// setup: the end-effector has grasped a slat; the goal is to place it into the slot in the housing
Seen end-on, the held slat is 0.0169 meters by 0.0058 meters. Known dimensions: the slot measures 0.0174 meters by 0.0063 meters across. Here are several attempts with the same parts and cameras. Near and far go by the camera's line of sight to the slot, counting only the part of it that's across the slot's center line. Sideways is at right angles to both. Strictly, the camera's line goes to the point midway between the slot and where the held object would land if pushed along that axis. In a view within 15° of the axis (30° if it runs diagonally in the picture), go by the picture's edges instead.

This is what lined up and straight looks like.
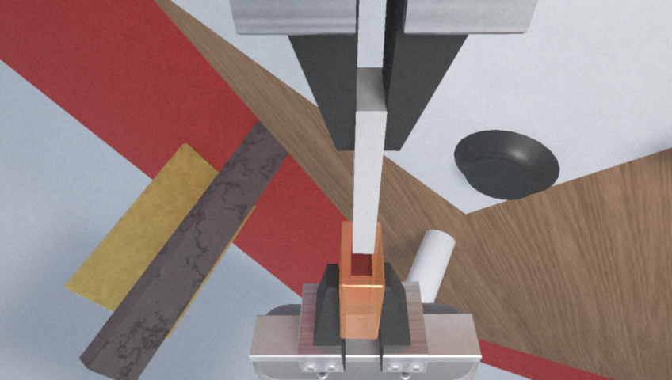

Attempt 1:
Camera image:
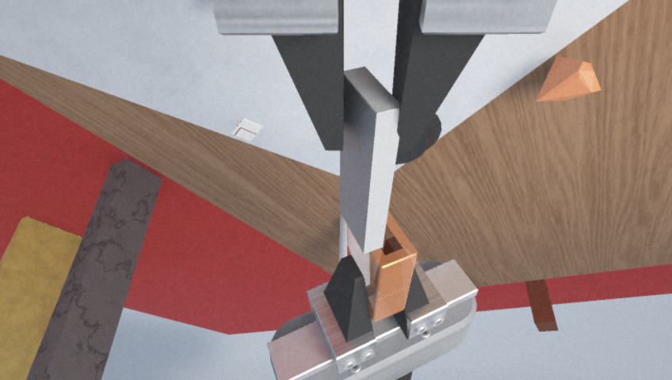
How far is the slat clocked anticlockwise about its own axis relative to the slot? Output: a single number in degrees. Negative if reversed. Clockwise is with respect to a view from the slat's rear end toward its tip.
-1

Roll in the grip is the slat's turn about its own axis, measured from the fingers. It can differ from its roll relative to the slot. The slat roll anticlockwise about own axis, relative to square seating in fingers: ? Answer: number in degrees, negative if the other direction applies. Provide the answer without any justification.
+25

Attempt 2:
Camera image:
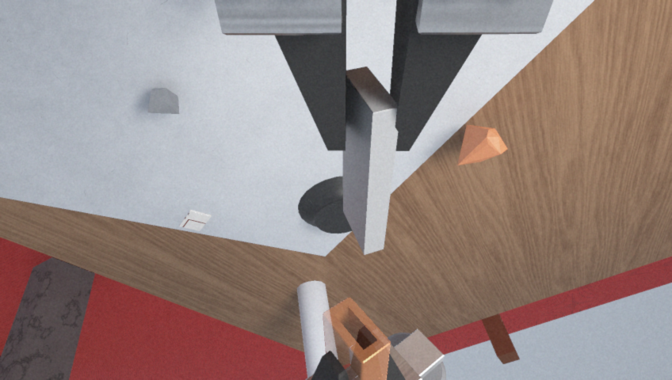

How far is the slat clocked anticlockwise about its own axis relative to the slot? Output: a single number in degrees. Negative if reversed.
-17

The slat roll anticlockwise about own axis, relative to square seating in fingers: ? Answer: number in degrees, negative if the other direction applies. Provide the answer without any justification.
+21

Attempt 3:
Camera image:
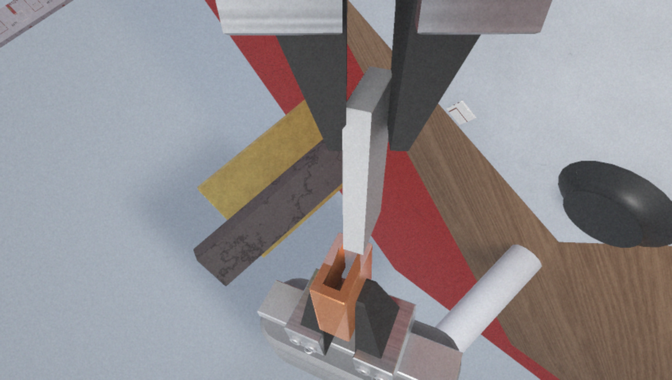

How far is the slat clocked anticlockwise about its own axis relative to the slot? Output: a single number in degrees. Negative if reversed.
+4

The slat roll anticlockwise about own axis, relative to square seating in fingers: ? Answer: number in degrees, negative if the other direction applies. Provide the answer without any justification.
-19

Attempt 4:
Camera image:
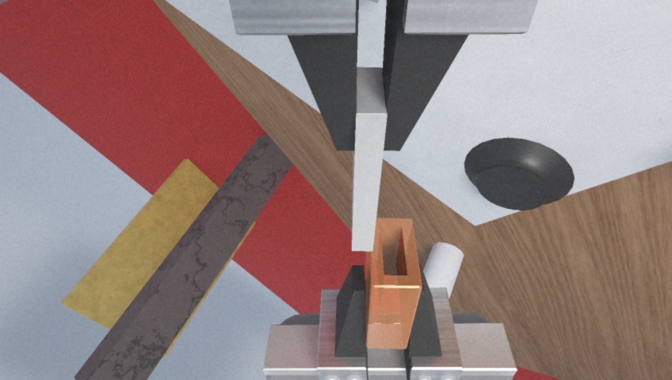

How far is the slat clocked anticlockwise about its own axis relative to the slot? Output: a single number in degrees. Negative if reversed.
0

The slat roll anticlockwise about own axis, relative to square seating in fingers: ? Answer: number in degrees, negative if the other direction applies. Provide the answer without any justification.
0

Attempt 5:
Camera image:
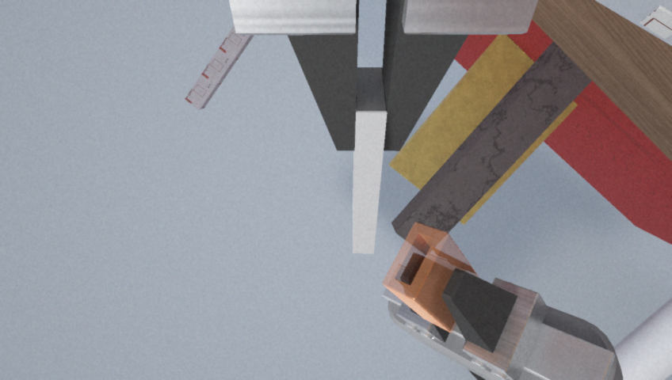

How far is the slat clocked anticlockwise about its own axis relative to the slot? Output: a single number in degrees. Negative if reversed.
+36

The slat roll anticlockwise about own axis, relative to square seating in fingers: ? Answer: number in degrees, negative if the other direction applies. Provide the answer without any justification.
0
